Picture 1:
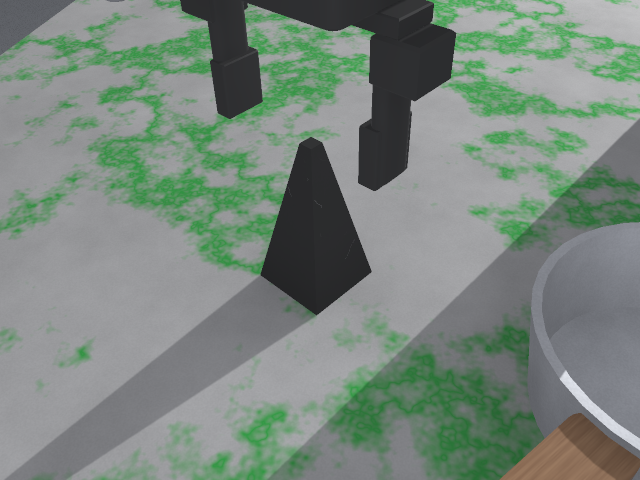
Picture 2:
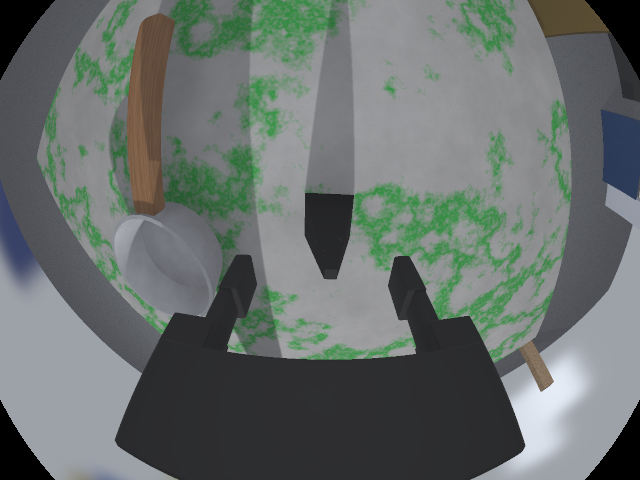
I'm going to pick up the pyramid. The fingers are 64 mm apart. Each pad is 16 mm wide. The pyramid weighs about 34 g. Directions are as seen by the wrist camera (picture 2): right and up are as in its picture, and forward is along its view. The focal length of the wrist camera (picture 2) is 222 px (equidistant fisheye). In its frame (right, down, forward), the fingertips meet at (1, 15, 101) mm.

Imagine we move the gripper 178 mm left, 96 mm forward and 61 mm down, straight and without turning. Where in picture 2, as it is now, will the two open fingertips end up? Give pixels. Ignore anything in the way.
(143, 304) and (182, 312)

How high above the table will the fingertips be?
28 mm

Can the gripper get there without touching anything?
No

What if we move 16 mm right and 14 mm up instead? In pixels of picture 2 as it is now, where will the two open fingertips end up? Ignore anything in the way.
(287, 241) and (421, 242)

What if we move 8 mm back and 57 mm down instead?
(258, 381) and (386, 383)

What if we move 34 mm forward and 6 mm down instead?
(270, 272) and (373, 273)

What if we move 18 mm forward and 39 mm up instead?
(264, 195) and (380, 196)

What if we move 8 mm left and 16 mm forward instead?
(249, 266) and (367, 268)

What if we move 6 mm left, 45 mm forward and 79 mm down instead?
(270, 364) and (356, 367)

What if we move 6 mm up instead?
(254, 258) and (390, 259)
